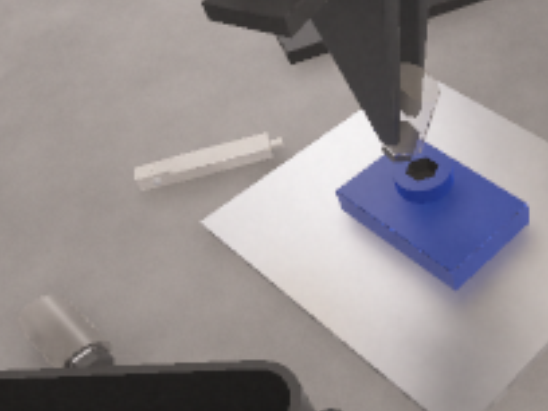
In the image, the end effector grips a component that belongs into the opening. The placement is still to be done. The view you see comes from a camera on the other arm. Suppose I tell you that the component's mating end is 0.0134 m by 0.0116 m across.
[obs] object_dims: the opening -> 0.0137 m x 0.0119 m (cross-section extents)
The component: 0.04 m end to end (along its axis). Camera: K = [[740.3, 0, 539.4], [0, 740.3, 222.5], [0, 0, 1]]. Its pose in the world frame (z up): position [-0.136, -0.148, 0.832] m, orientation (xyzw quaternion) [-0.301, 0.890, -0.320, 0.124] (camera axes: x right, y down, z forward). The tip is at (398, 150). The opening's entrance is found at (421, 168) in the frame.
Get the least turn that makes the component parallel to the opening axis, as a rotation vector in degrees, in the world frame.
[-5, 21, 0]
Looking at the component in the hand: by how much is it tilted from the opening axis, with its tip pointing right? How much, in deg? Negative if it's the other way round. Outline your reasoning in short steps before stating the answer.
Tip at (398, 150)
30 mm back along its center line: (411, 100)
If it were straight, that would be at (383, 87)
The difference has a component of 25.2 px right
At about 2.92 px/mm, that's 25.2 / 2.92 = 8.6 mm
Its top leans asin(8.6 / 30) = 17° that way, so its tip points left
Answer: -17
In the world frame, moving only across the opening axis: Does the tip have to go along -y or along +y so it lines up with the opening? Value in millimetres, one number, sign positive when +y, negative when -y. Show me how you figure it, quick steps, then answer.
Move right ≈ 7.2 mm, along [-0.60, -0.80, 0.00]
Move to the far side ≈ 1.0 mm, along [0.80, -0.60, 0.00]
y: 7.2 × -0.8 + 1.0 × -0.6 = -6.4 mm
Answer: -6.4
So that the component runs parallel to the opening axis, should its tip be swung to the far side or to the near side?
Near side
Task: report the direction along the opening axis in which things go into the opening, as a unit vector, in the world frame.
[0.00, 0.00, -1.00]
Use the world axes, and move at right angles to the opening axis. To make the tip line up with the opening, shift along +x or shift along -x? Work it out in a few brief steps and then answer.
Move right ≈ 7.2 mm, along [-0.60, -0.80, 0.00]
Move to the far side ≈ 1.0 mm, along [0.80, -0.60, 0.00]
x: 7.2 × -0.6 + 1.0 × 0.8 = -3.5 mm
Answer: -x
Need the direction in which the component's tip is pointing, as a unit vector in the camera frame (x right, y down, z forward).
[-0.31, 0.49, 0.81]
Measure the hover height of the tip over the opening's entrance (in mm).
13.4
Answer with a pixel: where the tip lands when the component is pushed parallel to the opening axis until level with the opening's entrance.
(404, 174)
